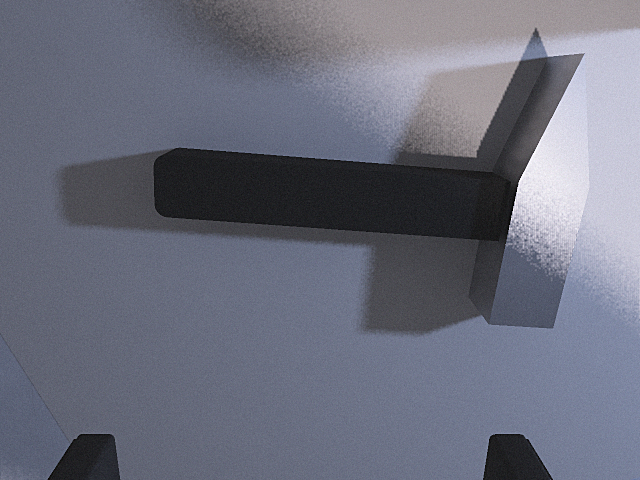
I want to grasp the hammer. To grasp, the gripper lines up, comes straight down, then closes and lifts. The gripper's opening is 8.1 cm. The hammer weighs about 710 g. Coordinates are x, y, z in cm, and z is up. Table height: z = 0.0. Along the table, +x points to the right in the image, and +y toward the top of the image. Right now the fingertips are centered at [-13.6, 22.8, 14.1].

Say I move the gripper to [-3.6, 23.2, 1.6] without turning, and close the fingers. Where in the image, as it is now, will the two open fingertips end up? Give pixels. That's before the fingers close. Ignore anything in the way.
[435, 255] and [606, 257]

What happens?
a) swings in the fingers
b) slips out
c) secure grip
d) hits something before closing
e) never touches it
c
